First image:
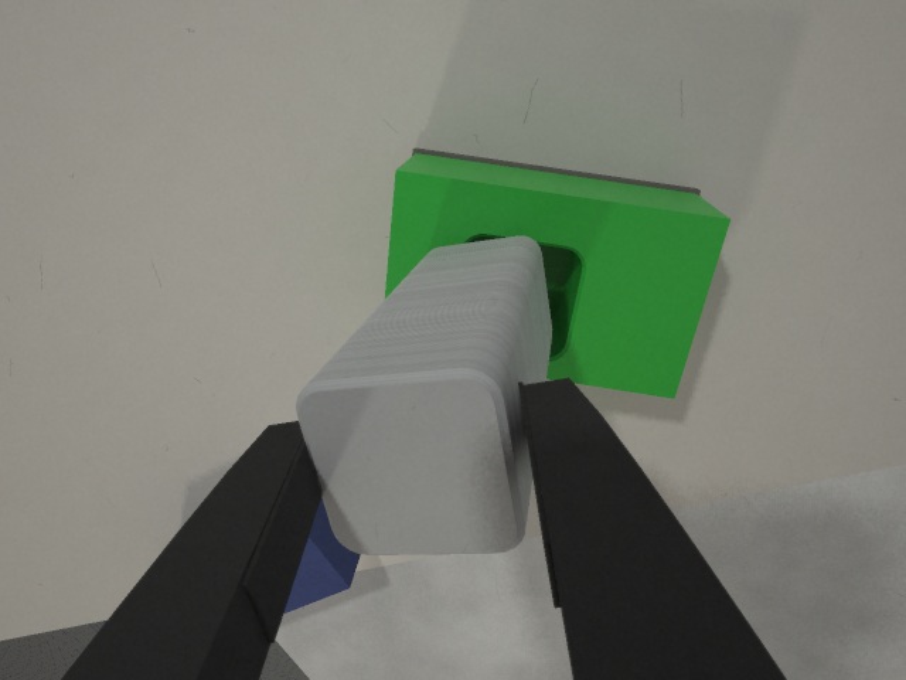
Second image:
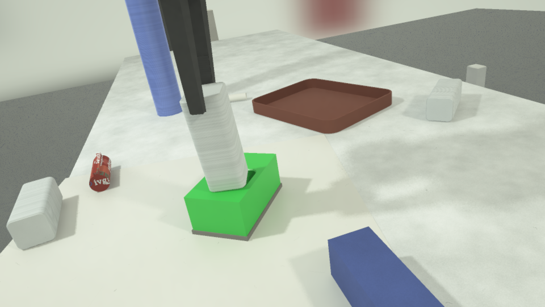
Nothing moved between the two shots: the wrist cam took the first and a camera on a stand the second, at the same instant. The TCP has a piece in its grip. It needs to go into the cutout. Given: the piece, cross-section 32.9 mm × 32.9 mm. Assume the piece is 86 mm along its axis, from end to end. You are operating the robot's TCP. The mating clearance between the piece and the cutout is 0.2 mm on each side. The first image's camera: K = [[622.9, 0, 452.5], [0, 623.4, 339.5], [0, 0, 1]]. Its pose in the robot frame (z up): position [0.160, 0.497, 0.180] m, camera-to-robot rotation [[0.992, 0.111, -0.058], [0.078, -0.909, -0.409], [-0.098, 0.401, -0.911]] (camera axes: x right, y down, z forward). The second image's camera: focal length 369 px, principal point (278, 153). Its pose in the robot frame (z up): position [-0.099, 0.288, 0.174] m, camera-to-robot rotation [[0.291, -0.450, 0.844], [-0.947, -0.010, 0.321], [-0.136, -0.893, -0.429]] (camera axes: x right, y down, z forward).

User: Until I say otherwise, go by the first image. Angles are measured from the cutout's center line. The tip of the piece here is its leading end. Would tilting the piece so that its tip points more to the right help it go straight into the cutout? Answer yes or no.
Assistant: no
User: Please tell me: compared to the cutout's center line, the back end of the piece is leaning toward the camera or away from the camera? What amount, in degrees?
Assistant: Toward, 1.0°
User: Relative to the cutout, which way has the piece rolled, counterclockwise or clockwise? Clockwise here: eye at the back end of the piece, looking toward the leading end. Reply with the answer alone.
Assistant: Counterclockwise
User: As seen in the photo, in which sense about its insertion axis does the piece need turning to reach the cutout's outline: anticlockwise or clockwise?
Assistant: clockwise
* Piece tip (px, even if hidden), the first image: (488, 297)
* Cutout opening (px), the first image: (515, 300)
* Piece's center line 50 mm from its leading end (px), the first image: (454, 373)
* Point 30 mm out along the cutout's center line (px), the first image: (514, 343)
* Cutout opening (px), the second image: (233, 177)
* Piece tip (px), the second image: (229, 180)
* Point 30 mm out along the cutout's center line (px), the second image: (227, 148)
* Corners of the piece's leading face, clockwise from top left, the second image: (215, 173), (247, 168), (244, 188), (210, 192)
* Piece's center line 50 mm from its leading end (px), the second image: (214, 131)
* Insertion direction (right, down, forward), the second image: [0.14, 0.89, 0.43]
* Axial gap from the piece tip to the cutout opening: 2.0 mm
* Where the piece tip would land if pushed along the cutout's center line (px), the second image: (230, 182)
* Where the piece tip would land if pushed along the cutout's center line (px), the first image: (489, 295)
